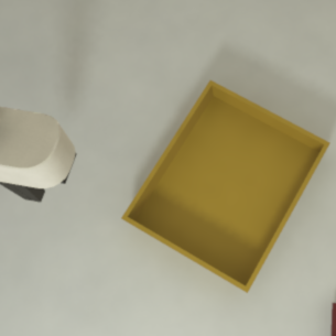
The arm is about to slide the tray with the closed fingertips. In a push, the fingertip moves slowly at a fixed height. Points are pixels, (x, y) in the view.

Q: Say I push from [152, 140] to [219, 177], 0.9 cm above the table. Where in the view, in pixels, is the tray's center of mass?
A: [228, 184]

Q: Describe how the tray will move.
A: It slides along with almost no turn.
